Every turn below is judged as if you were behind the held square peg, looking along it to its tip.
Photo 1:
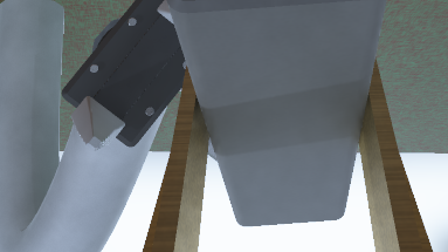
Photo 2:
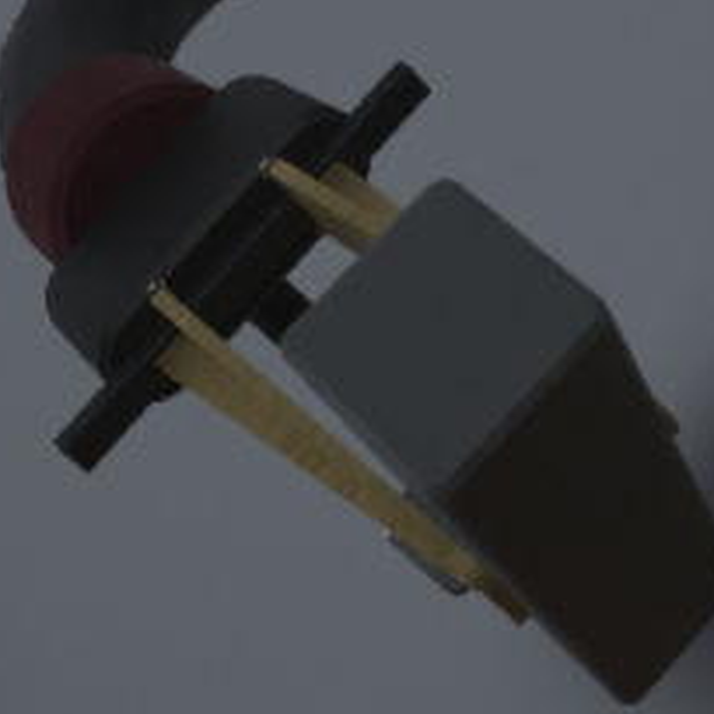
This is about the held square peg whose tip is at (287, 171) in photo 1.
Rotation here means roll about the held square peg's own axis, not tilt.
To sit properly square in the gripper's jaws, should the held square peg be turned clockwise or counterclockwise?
clockwise
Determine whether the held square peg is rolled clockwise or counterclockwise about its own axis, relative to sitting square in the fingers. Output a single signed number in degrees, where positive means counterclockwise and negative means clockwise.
3
